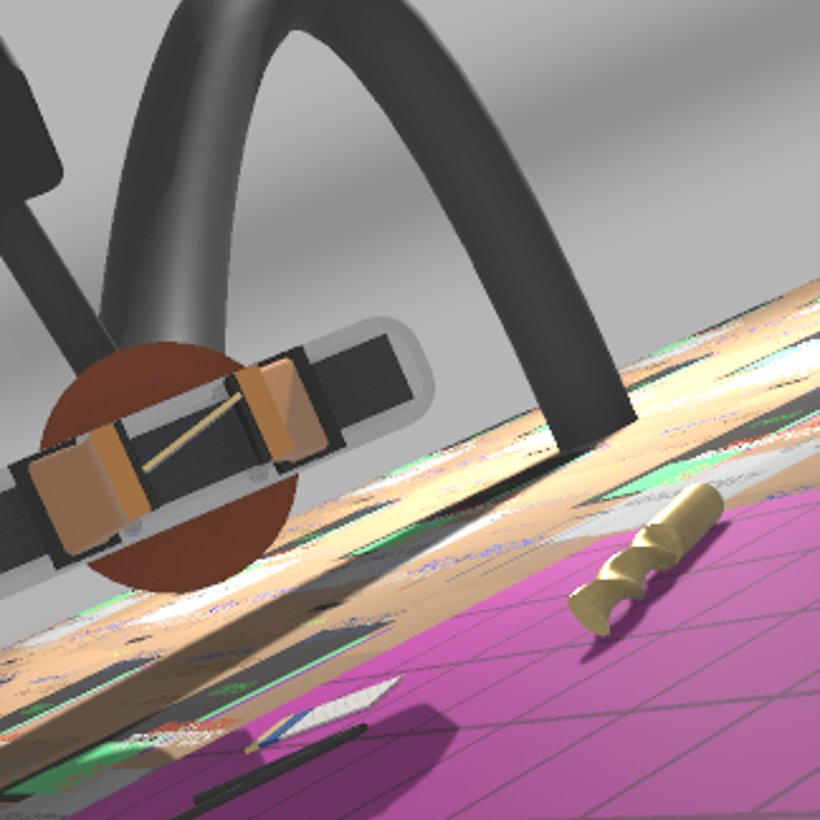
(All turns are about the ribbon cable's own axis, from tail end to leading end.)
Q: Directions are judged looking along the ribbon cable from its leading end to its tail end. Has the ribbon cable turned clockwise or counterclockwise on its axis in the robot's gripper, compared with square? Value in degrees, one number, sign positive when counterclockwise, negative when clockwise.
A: 15

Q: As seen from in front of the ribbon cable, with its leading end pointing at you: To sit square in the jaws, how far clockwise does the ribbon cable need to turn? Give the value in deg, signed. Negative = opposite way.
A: 15

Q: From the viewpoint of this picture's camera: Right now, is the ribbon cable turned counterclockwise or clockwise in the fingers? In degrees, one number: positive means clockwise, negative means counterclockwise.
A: -15
